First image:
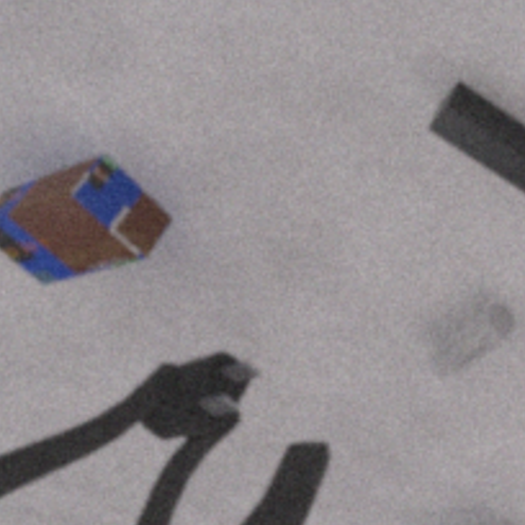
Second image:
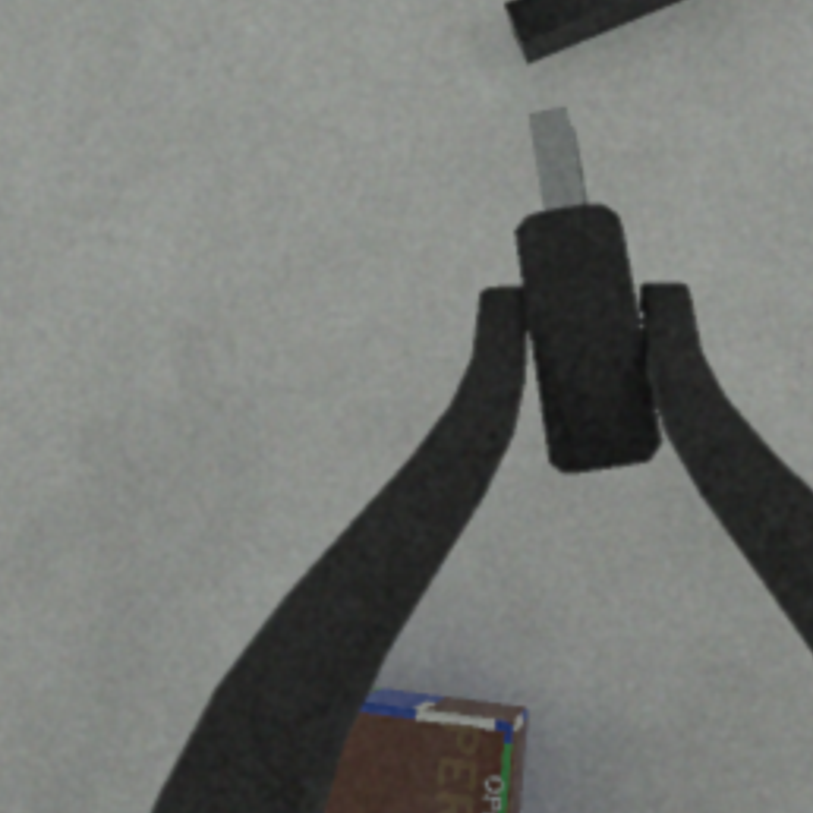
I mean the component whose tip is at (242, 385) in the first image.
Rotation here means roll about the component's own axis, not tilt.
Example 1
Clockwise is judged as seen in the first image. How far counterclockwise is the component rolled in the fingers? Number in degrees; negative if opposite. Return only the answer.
-5

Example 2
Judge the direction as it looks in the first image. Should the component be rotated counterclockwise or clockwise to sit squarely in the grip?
Counterclockwise

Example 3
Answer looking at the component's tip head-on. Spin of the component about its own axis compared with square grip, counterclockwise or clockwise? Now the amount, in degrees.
Clockwise, 5 deg
